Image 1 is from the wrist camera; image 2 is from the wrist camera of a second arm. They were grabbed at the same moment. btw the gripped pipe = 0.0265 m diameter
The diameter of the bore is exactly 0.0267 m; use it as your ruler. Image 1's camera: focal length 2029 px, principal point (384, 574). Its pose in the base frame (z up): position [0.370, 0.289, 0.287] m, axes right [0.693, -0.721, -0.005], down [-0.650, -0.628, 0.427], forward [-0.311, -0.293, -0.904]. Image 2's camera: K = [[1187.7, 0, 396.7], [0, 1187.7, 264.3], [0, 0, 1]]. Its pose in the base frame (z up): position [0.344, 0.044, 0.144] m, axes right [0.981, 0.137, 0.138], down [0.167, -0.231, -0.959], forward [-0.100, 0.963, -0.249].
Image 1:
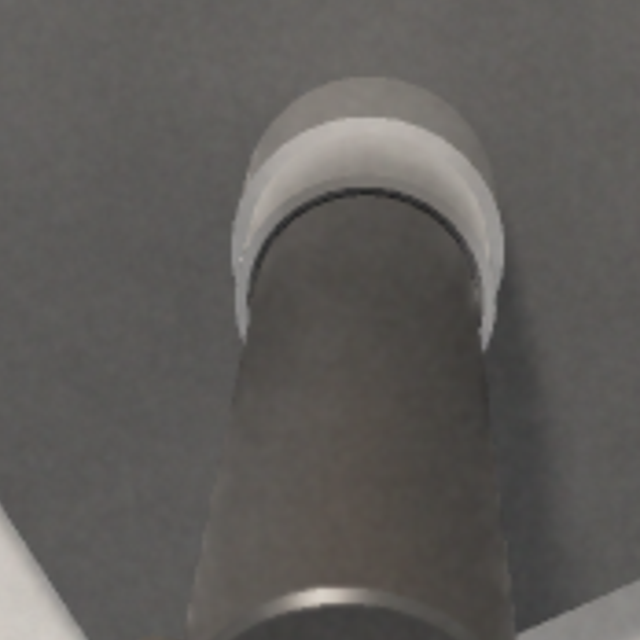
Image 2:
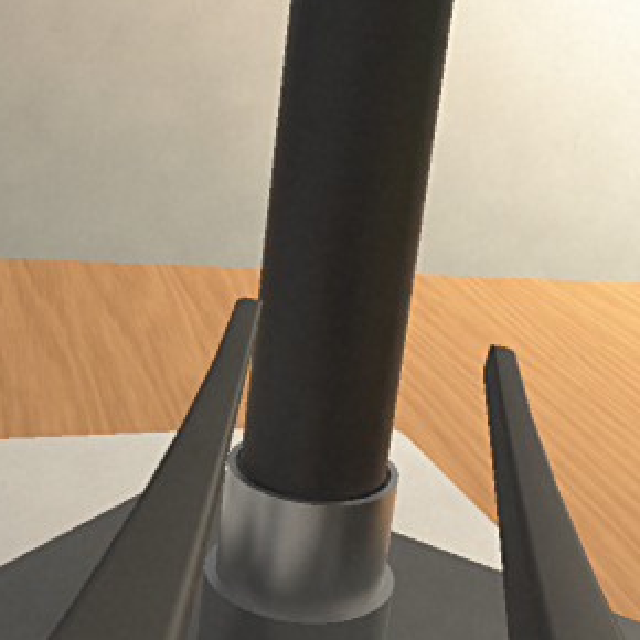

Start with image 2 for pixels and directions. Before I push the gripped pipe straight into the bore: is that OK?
Yes. It's lined up and straight, so slide it straight in.
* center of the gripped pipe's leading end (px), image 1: (365, 304)
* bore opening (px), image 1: (365, 303)
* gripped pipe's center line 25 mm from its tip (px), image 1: (362, 376)
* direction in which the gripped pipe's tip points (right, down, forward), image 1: [0.01, -0.43, 0.90]
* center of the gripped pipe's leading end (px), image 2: (313, 464)
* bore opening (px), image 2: (313, 465)
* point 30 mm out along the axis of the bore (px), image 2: (334, 308)
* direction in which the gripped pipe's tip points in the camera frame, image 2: [-0.13, 0.96, 0.25]
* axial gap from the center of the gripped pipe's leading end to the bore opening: 0 mm
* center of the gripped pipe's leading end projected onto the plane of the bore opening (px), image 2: (313, 465)
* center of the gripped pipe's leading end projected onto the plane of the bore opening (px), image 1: (365, 303)
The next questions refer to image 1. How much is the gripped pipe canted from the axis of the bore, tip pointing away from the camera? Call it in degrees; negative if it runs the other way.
0
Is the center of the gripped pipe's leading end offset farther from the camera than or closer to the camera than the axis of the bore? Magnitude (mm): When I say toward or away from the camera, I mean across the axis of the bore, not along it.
0 mm
